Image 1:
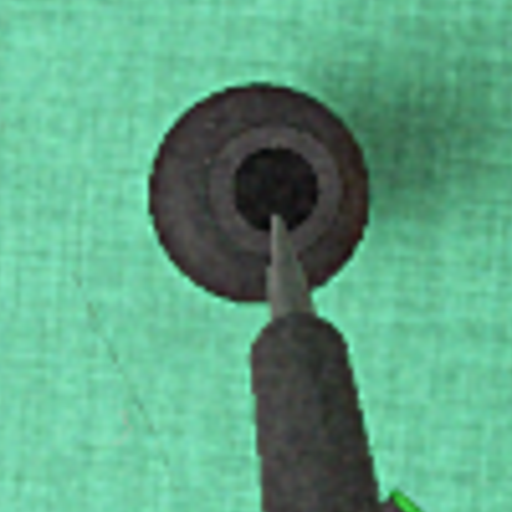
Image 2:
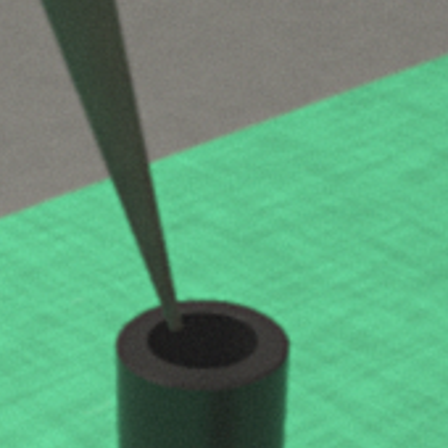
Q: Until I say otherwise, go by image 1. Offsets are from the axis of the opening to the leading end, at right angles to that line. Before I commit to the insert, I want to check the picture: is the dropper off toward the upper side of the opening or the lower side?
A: It's off toward the lower side in the picture.
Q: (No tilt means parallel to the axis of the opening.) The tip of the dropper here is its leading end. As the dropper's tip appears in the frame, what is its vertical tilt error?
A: Tip tilted up
